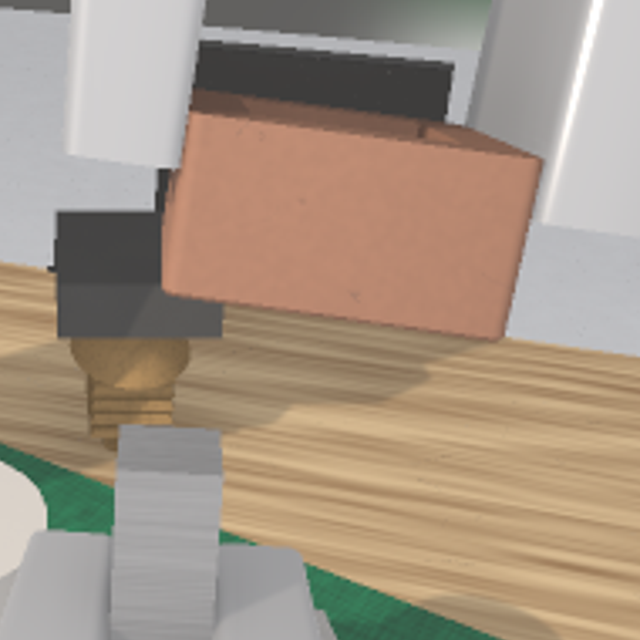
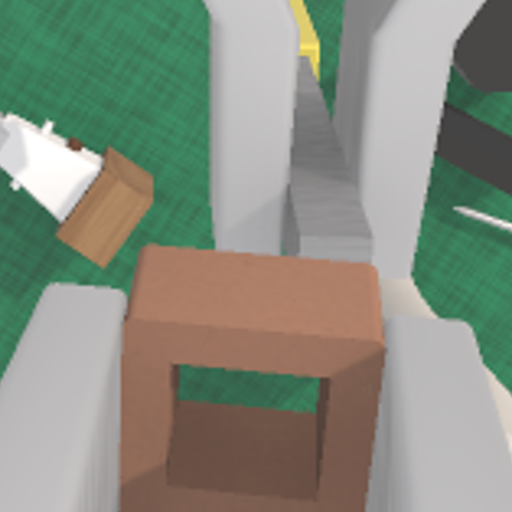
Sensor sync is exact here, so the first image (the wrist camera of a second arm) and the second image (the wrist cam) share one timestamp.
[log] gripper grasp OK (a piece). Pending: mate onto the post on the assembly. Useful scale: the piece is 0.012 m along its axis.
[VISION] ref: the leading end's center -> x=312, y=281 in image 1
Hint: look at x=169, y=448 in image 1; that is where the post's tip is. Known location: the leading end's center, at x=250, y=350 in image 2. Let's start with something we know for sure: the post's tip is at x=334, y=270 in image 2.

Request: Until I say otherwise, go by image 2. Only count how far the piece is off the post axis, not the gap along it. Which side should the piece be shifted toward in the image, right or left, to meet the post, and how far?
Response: Right, 9.8 mm
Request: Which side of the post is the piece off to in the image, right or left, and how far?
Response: Left, 9.8 mm
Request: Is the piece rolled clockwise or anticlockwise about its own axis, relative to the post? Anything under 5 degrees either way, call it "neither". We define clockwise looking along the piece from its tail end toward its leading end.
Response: neither
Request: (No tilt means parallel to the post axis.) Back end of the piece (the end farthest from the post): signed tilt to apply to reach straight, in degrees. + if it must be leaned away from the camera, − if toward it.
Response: -4.1°
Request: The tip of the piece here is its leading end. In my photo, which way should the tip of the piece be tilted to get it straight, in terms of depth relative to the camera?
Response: Away from the camera
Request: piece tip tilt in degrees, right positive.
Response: 6.8
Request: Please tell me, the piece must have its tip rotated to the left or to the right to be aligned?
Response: To the left.
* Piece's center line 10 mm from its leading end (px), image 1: x=337, y=144
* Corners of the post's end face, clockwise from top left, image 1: x=120, y=424, x=219, y=429, x=223, y=476, x=115, y=469
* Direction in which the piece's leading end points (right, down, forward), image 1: [-0.13, 0.96, 0.25]
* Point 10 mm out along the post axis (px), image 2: x=347, y=319
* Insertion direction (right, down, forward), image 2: [0.01, -0.32, 0.95]
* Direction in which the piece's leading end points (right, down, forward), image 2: [0.12, -0.41, 0.91]
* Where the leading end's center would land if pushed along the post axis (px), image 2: x=242, y=282
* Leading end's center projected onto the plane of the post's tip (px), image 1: x=297, y=445
